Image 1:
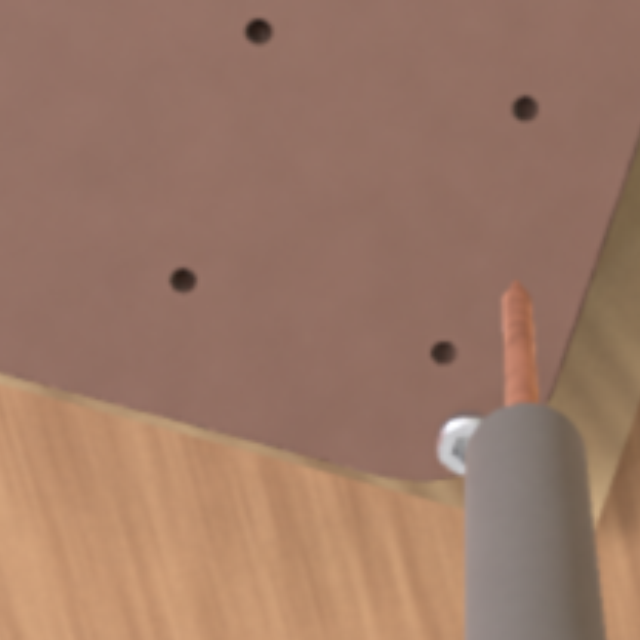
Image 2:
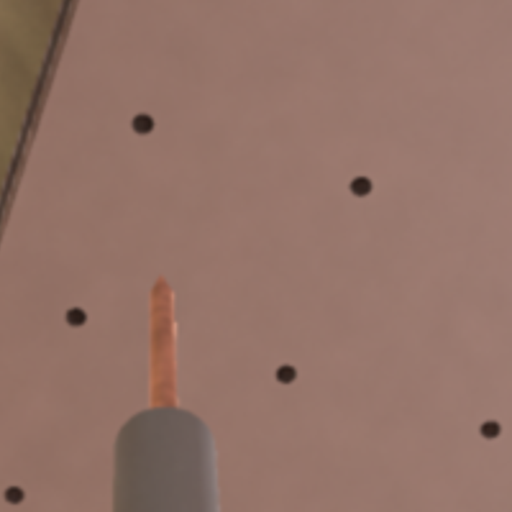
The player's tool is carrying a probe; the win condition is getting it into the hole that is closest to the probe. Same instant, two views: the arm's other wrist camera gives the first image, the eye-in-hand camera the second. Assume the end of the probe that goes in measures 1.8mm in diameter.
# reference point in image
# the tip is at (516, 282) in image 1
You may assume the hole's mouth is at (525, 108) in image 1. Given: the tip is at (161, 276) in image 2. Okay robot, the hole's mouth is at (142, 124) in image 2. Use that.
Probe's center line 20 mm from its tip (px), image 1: (525, 449)
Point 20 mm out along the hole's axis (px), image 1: (533, 214)
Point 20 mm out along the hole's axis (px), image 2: (142, 230)
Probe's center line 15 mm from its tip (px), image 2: (163, 393)
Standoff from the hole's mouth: 28.5 mm
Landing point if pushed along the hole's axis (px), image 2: (158, 115)
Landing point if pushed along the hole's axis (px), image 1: (507, 119)

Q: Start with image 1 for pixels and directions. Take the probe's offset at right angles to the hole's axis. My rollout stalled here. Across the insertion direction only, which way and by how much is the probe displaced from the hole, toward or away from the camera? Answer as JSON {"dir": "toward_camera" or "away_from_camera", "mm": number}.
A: {"dir": "away_from_camera", "mm": 0.8}

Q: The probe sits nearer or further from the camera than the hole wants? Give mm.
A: Further, 0.8 mm.

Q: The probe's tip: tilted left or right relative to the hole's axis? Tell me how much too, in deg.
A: 0.0°

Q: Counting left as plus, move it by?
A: -1.5 mm

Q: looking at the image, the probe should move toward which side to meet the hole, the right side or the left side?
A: the right side
